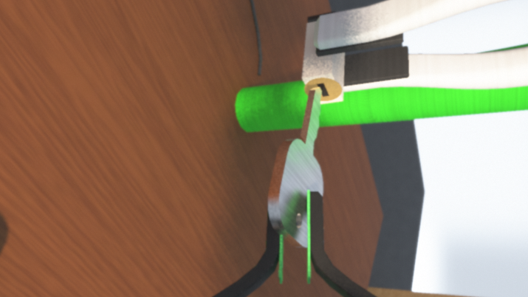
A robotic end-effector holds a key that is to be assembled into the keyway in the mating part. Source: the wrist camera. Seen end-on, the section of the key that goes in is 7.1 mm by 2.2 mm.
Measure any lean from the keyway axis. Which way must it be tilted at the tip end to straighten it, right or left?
left
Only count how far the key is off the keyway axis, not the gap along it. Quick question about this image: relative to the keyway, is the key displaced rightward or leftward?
It's displaced leftward.
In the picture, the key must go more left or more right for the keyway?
More right
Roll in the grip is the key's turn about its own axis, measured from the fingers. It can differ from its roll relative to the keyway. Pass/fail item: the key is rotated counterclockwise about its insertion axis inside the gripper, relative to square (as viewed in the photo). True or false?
True
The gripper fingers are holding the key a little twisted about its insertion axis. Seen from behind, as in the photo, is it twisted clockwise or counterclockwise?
Counterclockwise
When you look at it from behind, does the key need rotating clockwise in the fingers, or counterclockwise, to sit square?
clockwise
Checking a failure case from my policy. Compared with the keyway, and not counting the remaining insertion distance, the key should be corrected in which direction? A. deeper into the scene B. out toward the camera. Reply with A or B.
A
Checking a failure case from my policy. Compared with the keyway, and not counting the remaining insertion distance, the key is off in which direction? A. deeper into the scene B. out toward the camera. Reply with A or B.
B
